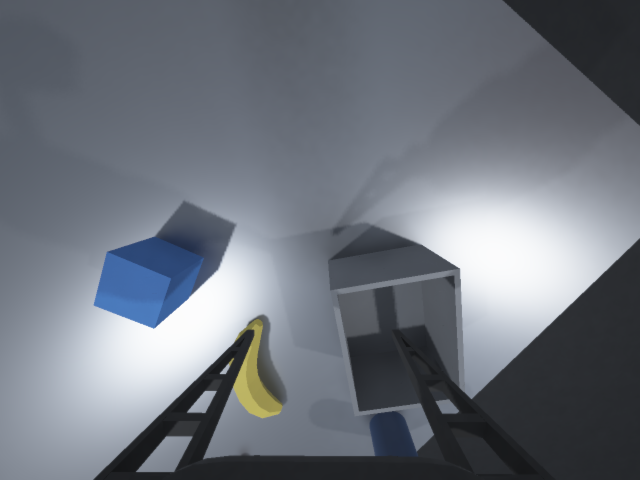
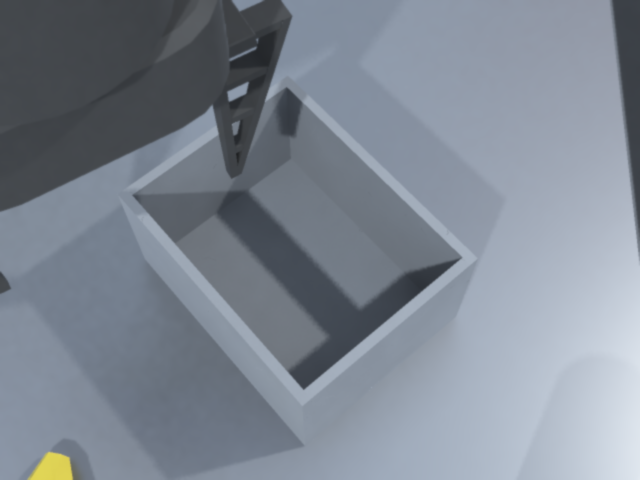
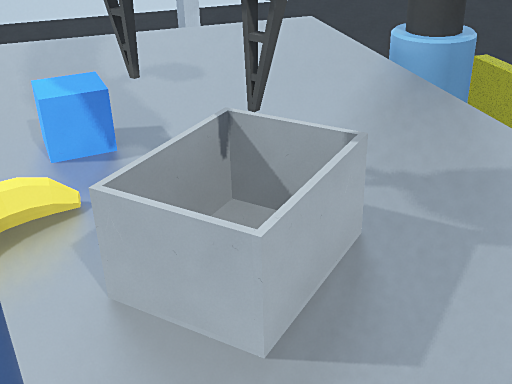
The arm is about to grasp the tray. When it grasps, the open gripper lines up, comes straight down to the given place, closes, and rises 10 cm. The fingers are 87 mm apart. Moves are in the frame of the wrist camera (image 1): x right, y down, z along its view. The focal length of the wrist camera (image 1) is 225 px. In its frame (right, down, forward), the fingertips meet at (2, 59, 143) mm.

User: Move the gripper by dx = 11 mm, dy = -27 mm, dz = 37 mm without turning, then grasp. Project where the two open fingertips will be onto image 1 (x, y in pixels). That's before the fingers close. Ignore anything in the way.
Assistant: (281, 279) and (390, 279)

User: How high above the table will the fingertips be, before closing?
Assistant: 31 mm

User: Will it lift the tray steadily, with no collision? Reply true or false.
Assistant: true

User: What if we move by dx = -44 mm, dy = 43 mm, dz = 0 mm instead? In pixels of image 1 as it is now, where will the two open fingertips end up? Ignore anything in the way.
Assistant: (185, 400) and (322, 400)

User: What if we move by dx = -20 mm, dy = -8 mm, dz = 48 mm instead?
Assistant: (247, 299) and (349, 299)
